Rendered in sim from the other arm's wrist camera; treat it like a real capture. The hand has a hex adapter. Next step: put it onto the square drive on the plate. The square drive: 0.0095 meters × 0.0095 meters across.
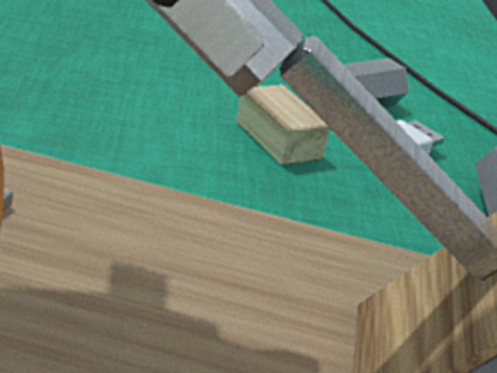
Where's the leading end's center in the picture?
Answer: (272, 66)

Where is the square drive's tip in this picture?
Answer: (293, 51)

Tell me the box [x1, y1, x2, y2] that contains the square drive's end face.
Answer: [278, 34, 308, 68]

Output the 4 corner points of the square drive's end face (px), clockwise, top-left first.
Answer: (282, 55), (308, 34), (305, 46), (278, 68)

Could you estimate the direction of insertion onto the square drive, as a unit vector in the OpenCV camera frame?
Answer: [0.68, 0.71, 0.16]

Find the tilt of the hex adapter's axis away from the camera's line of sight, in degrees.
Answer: 85 degrees

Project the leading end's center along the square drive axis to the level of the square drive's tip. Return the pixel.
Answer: (275, 70)

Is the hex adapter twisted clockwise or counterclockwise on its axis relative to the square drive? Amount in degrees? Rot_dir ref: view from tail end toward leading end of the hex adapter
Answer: Clockwise, 1 degree

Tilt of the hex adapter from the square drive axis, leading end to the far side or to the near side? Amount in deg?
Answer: Near side, 6 degrees

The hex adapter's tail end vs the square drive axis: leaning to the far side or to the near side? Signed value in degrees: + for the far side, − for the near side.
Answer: 6

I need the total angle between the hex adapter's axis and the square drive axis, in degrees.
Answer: 6 degrees
